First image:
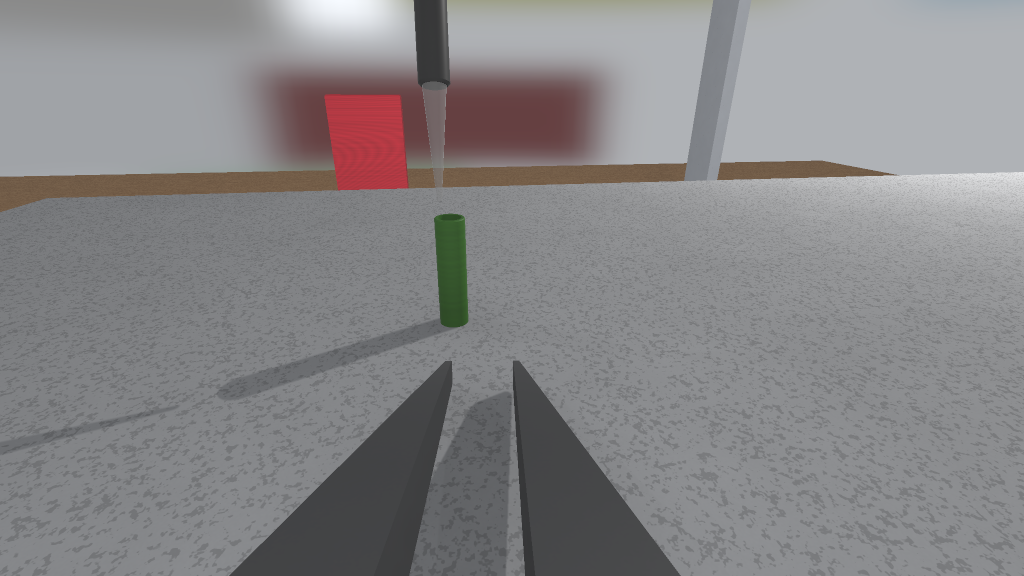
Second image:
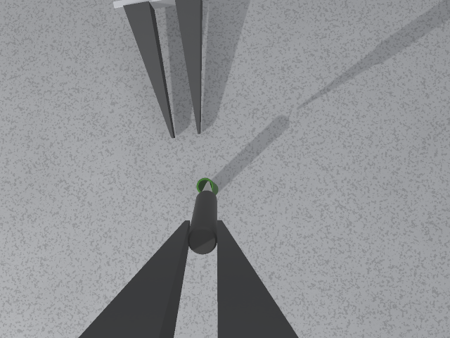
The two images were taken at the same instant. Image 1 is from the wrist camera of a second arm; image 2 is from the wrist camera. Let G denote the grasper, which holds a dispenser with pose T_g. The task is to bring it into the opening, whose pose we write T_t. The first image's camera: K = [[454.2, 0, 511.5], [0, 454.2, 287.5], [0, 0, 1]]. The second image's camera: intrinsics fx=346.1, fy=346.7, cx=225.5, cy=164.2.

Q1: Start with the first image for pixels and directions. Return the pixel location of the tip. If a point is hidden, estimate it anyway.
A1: [439, 201]

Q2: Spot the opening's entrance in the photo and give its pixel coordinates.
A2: [449, 217]

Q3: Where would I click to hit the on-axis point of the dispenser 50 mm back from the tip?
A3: [434, 82]

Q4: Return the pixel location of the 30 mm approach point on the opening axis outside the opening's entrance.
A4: [446, 147]

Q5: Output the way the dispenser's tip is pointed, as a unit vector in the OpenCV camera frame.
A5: [0.03, 0.99, 0.10]

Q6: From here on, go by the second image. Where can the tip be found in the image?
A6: [208, 182]

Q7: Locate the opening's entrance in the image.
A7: [205, 186]

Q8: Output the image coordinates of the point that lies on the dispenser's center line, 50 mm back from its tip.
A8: [206, 200]

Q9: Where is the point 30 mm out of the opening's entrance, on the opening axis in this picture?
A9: [200, 183]

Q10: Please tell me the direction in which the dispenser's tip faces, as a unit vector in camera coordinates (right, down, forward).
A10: [-0.03, -0.18, 0.98]

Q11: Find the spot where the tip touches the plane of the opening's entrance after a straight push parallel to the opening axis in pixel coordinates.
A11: [209, 183]

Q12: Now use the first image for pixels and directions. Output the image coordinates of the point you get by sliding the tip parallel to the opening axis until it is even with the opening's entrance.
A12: [440, 218]

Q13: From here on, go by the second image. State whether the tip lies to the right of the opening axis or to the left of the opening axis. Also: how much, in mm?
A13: Right, 3.4 mm

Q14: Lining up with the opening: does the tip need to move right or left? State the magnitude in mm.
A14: Left, 3.4 mm

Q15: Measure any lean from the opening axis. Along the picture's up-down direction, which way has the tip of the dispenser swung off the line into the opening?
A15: Upward

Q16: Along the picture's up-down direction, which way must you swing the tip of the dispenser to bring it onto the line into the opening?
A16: Downward

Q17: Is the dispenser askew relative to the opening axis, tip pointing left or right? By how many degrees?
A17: Left, 4°

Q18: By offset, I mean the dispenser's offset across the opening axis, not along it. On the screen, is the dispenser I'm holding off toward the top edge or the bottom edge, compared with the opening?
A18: top
